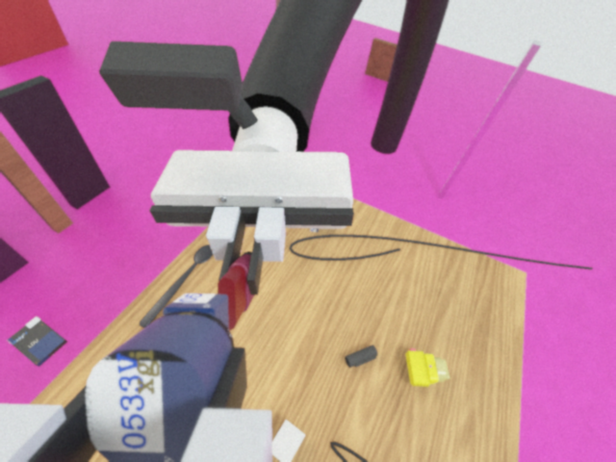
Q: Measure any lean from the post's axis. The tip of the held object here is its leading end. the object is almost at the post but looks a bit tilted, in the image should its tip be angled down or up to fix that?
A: its tip should be angled up.

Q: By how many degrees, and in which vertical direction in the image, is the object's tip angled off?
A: 3° down

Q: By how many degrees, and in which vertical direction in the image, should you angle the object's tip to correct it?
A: 3° up

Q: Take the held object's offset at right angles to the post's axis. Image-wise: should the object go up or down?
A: Up

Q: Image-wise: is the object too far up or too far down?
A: Too far down
